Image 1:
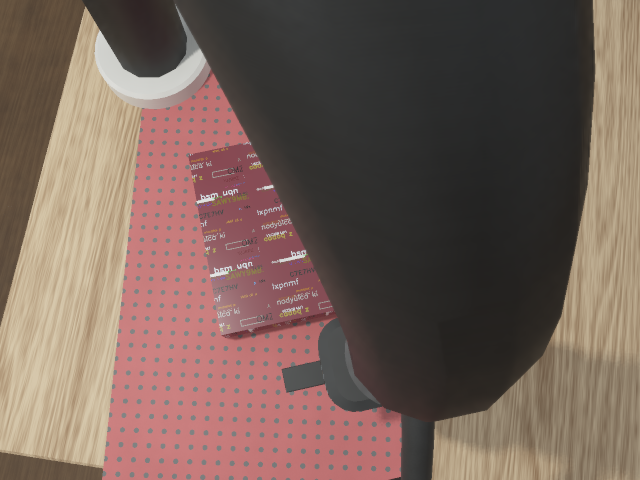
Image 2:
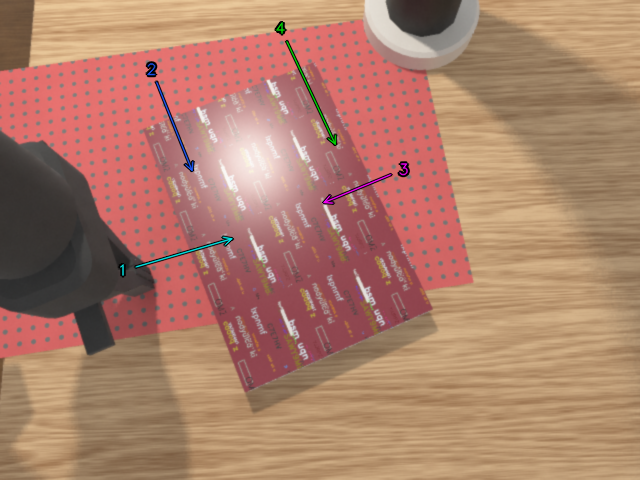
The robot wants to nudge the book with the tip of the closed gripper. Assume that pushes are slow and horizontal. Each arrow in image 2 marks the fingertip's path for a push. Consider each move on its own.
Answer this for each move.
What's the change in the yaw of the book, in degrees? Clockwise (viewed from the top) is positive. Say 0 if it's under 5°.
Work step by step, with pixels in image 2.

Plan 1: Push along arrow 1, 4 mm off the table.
Center of mass: (283, 219)
Path: (135, 266) to (231, 238)
Looking along the push, its line passes 1 mm right of the center of mass.
That leaves almost no lever to turn it.
Answer: 0

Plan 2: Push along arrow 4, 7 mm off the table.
Center of mass: (283, 219)
Path: (286, 41) to (335, 144)
Looking along the push, its line passes 59 mm left of the center of mass.
Pushing on the left turns it clockwise.
Answer: 17
